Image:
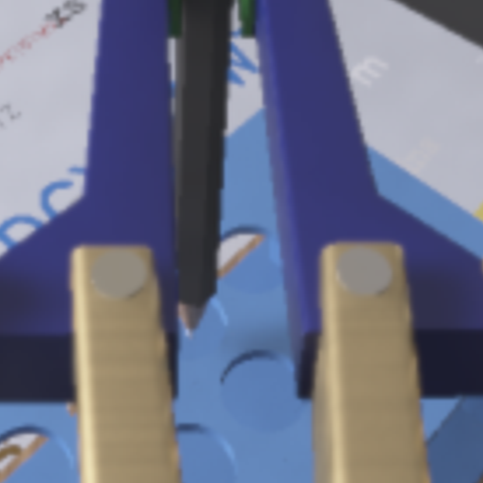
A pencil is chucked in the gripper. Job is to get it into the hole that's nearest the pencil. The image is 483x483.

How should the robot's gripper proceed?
Shift the pencil 3.9 mm away from the camera. Then guide it straight in.
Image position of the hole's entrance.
(184, 322)
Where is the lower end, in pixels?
(190, 336)
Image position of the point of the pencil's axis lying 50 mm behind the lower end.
(200, 97)
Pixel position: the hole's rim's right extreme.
(226, 324)
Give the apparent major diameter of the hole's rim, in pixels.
84 px
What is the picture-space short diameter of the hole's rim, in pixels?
74 px
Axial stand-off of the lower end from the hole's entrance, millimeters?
2.2 mm
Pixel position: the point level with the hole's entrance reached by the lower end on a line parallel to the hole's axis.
(190, 345)
